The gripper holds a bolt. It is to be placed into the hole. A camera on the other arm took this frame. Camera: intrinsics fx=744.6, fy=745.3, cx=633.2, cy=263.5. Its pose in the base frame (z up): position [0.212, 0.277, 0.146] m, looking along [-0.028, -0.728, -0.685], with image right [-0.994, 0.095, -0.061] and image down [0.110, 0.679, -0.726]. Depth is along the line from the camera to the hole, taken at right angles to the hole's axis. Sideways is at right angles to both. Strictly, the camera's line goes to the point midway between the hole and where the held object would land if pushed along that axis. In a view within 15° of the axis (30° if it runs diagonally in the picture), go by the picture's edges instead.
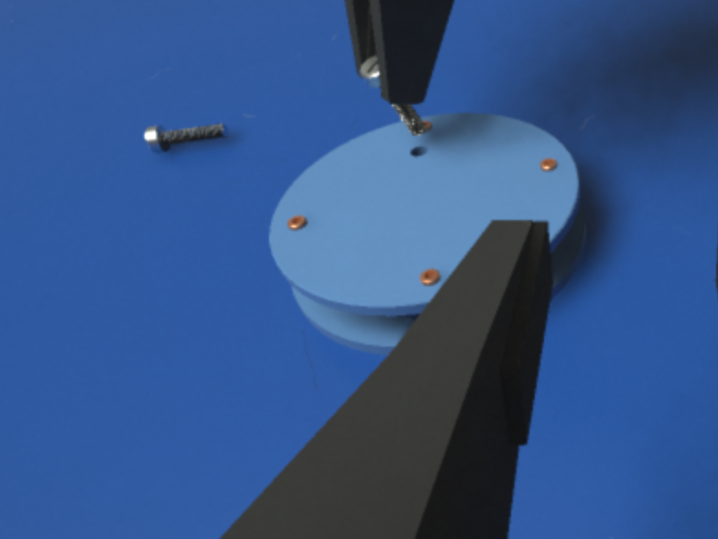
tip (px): (419, 130)
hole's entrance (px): (419, 151)
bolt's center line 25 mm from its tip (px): (376, 67)
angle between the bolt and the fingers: 36°
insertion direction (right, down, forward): [0.06, 0.73, 0.69]
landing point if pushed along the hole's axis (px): (423, 143)

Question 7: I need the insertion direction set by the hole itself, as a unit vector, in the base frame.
[0.00, 0.00, -1.00]

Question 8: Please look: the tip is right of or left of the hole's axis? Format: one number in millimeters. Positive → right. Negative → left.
1.8

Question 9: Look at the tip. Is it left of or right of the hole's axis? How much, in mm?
right, 1.8 mm

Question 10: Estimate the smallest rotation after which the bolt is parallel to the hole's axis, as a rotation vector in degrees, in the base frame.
[9, -12, 0]

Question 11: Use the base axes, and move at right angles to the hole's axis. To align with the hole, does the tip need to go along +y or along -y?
+y

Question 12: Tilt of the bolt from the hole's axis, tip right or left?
right

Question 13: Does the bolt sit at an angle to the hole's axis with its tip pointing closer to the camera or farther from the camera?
farther

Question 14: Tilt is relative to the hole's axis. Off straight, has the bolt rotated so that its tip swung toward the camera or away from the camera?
Away from the camera

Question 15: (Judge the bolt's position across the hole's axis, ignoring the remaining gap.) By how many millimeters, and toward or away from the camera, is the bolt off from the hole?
3.8 mm away from the camera.
